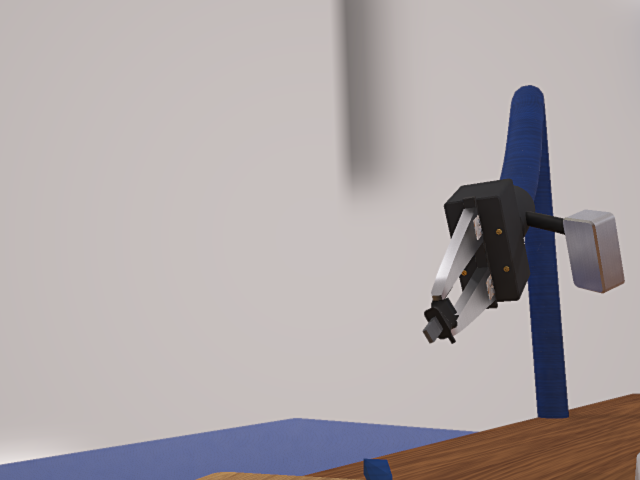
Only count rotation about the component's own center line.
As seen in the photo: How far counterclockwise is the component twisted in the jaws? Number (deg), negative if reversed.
19
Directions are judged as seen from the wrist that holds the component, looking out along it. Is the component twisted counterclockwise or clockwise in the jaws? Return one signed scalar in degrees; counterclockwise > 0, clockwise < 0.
-19
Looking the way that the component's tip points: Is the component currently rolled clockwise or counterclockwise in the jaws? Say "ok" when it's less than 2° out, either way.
Clockwise
